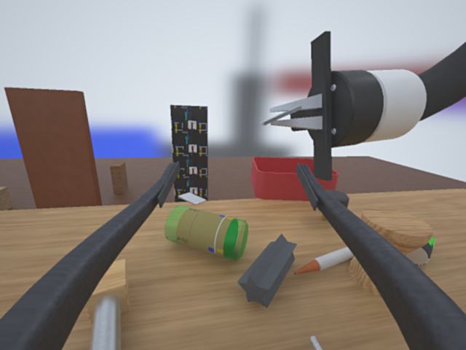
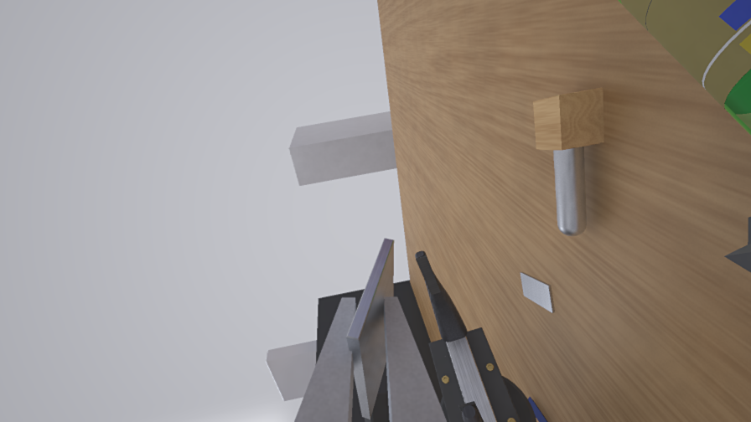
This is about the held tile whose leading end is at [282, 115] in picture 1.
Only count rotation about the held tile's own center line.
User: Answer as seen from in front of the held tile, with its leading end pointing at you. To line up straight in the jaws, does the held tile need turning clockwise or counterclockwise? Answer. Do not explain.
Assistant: Clockwise
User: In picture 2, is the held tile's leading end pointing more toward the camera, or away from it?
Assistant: Away
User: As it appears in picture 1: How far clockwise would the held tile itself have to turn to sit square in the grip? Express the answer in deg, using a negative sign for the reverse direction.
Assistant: 18
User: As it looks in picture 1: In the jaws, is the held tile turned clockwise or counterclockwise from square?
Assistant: Counterclockwise
